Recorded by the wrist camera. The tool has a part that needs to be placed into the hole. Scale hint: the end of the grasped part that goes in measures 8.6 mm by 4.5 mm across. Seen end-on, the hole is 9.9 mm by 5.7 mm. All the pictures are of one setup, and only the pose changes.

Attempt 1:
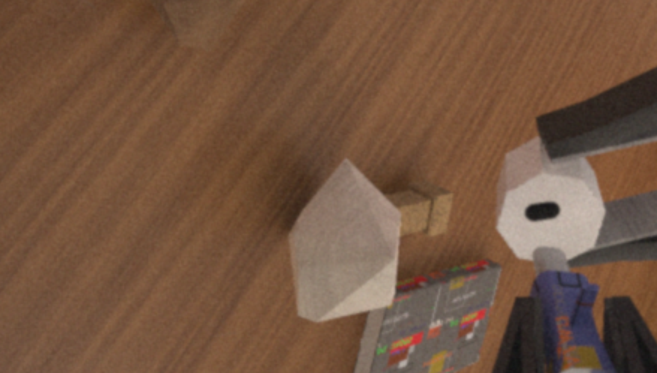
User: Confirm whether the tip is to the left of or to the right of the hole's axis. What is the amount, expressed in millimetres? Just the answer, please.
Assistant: right, 0.4 mm

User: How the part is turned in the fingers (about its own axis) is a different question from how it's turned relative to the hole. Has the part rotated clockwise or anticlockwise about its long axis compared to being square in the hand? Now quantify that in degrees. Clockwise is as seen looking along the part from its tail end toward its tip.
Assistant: clockwise, 14 deg

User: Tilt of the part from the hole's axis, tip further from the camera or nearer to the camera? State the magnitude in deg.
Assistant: nearer, 4 deg

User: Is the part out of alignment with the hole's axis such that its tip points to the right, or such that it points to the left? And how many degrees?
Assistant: left, 6 deg

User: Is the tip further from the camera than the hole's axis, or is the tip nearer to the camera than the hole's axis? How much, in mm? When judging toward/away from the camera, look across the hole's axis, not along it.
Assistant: further, 5.0 mm

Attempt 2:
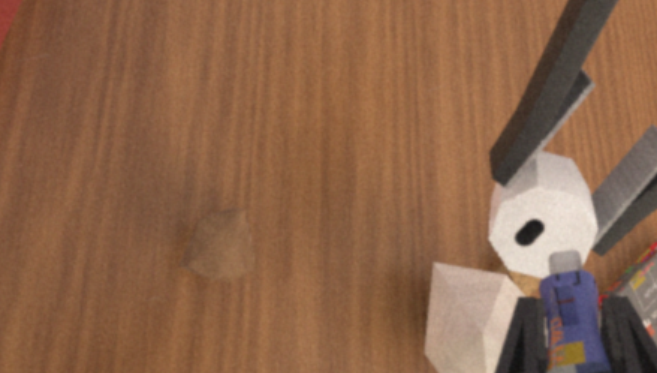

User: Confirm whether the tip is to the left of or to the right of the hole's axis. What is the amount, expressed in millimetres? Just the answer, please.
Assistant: right, 8.7 mm

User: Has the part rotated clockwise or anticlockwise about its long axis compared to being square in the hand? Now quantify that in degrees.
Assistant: anticlockwise, 11 deg

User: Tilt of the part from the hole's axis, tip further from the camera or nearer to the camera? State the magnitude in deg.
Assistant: 0 deg

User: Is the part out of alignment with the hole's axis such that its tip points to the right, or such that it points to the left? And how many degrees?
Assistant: 0 deg

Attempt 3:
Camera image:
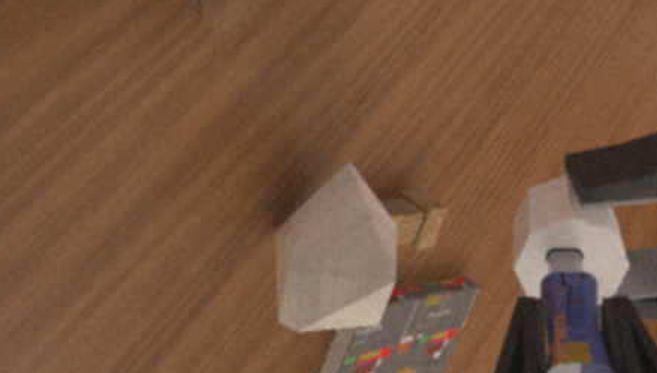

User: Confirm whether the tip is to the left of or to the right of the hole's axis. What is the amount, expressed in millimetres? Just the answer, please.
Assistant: 0.0 mm

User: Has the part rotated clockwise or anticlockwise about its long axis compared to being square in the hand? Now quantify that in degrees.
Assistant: 0 deg

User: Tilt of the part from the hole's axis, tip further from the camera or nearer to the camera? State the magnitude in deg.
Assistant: 0 deg

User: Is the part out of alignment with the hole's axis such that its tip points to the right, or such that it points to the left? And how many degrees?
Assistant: 0 deg

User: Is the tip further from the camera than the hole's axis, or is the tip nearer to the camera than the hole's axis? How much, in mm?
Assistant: 0.0 mm
